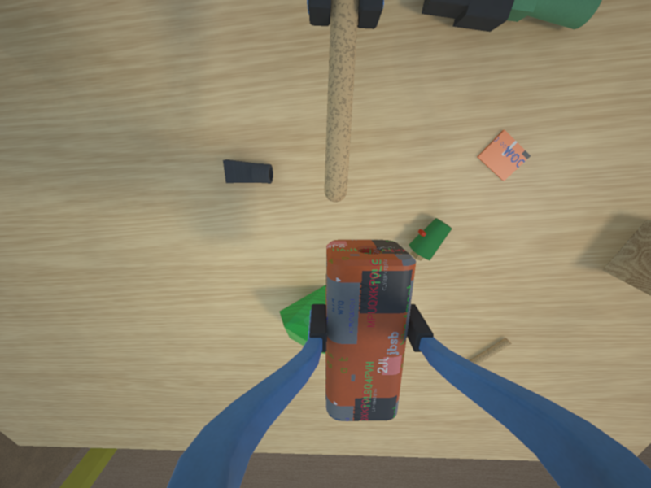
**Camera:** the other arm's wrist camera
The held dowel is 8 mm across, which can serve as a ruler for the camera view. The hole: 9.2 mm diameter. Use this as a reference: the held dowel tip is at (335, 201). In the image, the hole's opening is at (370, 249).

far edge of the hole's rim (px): (369, 246)
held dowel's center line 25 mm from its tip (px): (338, 124)
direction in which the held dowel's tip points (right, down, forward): [-0.04, 0.96, 0.27]
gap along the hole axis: 18.3 mm
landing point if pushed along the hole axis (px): (334, 250)
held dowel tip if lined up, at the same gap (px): (373, 201)
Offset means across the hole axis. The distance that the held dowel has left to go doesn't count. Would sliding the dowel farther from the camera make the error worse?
No
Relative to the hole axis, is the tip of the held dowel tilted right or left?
left
